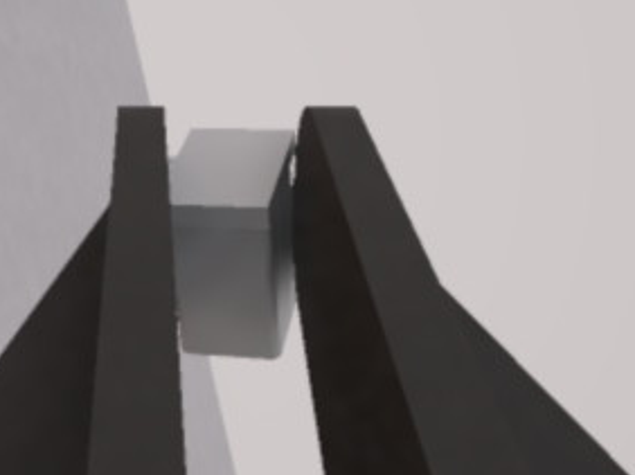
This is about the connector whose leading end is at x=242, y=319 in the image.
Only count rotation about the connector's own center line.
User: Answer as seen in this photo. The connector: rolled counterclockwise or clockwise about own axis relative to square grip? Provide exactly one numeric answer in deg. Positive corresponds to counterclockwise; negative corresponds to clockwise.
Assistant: -16

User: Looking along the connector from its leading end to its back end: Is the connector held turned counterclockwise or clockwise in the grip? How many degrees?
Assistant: 16 degrees counterclockwise

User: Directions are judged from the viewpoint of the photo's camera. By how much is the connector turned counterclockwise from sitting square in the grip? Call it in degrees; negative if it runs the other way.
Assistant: -16

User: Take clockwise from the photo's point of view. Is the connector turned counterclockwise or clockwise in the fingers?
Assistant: clockwise
